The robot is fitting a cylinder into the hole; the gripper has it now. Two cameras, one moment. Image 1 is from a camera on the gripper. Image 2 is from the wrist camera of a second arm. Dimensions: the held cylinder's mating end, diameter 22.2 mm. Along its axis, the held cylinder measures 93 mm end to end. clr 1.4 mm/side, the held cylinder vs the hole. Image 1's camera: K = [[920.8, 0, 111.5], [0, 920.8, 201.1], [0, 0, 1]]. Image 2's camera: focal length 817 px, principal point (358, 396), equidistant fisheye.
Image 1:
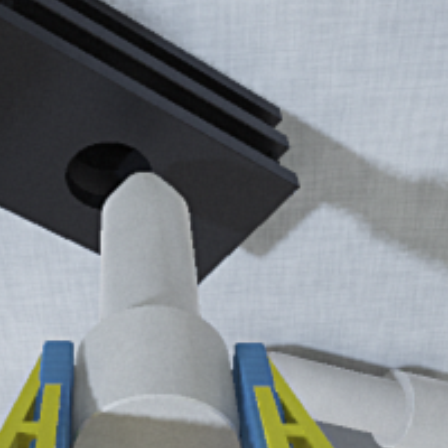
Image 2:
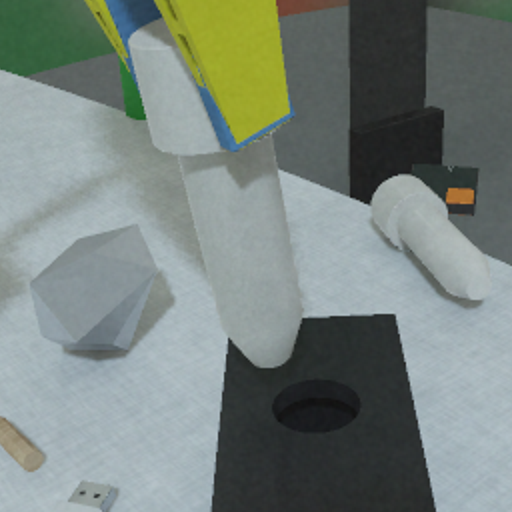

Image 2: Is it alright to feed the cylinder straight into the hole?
No. Swing the cylinder's back end 6° right and 5° away from the camera, pivoting on its tip. Move the cylinder 1.2 cm right and 0.4 cm towards the camera. Then slide it straight in.
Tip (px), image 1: (144, 190)
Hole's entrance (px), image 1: (109, 177)
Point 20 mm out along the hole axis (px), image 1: (109, 223)
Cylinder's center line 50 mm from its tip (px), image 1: (149, 310)
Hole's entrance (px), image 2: (316, 405)
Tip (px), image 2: (270, 354)
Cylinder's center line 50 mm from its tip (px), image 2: (234, 192)
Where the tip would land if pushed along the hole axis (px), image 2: (274, 400)
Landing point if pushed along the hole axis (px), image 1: (142, 154)
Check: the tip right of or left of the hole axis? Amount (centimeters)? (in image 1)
Right, 0.9 cm
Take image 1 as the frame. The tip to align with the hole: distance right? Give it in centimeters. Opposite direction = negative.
-0.9
